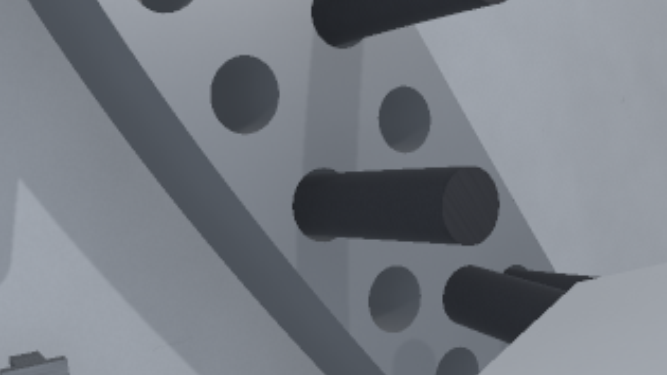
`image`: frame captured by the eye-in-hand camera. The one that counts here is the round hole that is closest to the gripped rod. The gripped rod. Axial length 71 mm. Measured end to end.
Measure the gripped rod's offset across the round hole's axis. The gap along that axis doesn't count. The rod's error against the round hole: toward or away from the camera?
Away

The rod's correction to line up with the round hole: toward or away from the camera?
Toward

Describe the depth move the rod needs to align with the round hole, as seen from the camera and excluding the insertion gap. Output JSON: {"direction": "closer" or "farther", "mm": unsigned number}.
{"direction": "closer", "mm": 4}

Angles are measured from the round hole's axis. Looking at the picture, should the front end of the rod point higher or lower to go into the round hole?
lower

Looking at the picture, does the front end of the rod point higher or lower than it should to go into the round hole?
higher

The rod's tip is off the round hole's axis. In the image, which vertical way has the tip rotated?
Up

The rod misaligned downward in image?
No

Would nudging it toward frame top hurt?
Yes

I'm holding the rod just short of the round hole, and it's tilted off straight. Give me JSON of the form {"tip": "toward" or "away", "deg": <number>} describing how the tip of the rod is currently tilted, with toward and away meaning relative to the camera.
{"tip": "away", "deg": 5}

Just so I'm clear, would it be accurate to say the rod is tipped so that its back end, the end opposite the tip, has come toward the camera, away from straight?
Yes

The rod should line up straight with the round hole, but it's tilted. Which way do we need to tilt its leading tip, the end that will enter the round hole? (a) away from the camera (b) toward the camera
b
